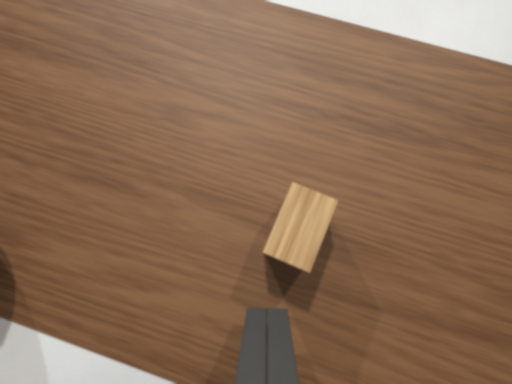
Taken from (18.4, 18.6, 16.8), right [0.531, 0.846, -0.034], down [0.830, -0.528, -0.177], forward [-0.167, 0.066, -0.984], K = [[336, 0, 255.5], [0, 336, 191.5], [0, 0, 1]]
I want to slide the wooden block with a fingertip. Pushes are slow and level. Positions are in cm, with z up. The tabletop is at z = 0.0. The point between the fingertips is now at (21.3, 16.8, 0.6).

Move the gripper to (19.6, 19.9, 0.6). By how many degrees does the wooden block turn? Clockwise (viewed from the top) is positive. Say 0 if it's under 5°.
-25
